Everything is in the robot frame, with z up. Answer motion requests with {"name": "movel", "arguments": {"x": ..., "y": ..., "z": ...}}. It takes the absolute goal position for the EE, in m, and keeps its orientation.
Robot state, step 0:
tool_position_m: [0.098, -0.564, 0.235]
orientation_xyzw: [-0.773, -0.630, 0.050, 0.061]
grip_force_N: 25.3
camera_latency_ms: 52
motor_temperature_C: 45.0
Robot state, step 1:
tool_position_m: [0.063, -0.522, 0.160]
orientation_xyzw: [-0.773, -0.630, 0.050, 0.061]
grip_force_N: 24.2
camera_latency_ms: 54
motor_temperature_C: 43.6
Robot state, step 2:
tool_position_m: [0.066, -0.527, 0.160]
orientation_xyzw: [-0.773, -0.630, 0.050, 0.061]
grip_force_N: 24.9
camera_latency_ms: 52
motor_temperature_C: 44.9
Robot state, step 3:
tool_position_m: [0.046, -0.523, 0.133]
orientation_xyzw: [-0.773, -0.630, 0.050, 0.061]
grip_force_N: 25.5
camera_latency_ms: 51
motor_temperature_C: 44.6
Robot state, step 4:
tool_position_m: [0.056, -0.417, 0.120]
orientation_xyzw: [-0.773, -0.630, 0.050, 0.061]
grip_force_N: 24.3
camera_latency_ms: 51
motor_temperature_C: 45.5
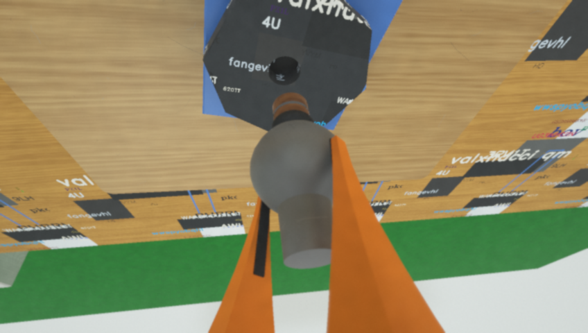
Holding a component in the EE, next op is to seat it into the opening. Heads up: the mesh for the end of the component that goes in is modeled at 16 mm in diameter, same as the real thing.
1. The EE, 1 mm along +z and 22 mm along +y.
{"name": "movel", "arguments": {"x": 0.056, "y": -0.395, "z": 0.121}}
